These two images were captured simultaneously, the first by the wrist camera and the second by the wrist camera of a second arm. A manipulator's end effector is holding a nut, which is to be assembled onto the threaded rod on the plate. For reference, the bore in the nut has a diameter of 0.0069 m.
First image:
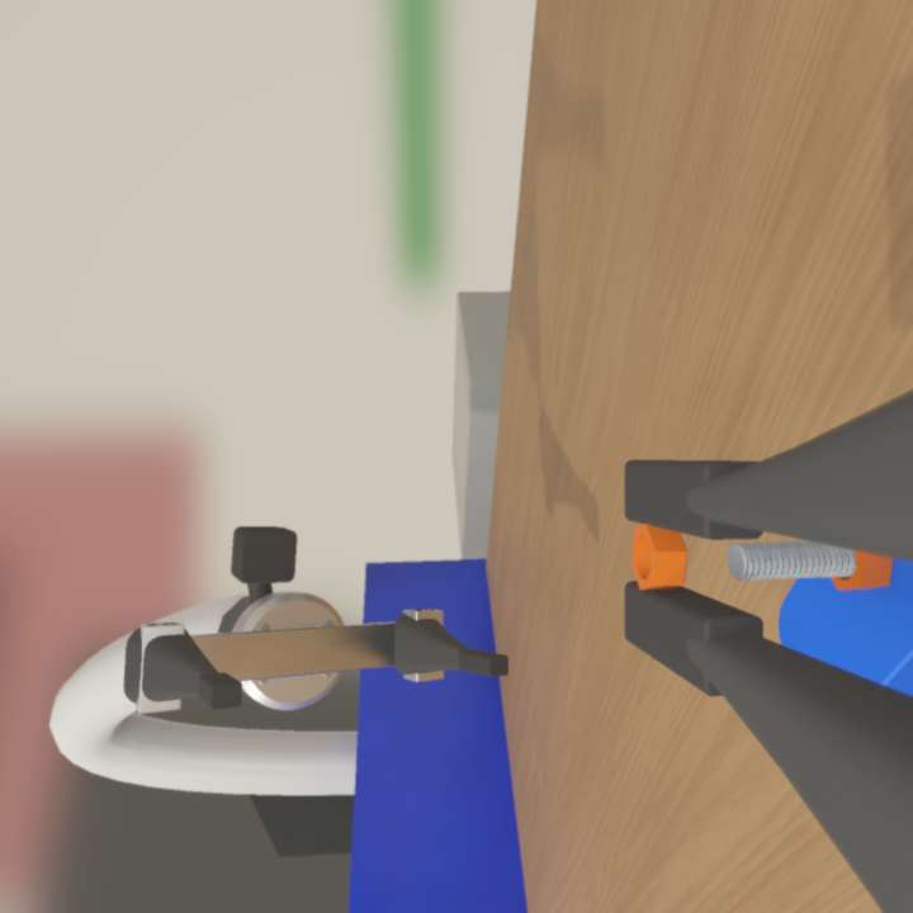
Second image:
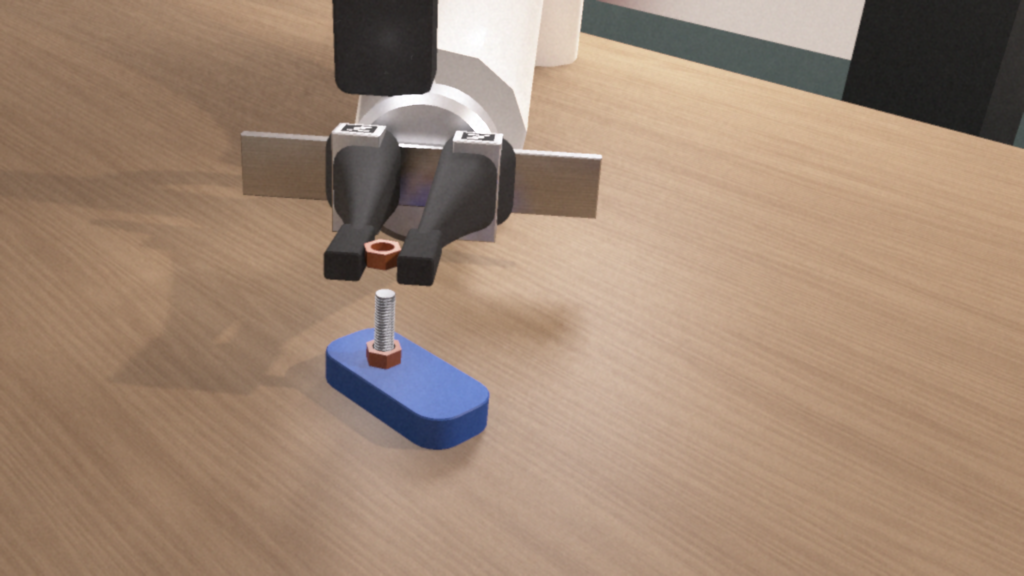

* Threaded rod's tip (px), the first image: (735, 561)
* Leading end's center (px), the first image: (674, 556)
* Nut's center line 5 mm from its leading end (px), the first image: (643, 557)
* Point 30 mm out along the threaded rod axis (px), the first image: (548, 568)
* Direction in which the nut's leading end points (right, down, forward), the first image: [1.00, 0.00, 0.08]
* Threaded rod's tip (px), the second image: (385, 293)
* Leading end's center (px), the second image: (382, 263)
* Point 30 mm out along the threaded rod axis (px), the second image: (388, 196)
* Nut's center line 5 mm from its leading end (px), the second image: (382, 247)
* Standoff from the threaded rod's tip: 9.7 mm
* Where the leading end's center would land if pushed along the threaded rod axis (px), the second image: (381, 293)
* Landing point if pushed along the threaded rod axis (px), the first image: (734, 554)
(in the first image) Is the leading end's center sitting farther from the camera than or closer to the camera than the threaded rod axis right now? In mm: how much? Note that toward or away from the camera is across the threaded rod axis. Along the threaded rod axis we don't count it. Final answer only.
0.2 mm farther
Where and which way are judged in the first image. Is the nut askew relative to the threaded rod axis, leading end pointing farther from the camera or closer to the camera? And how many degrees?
1.0 degrees farther
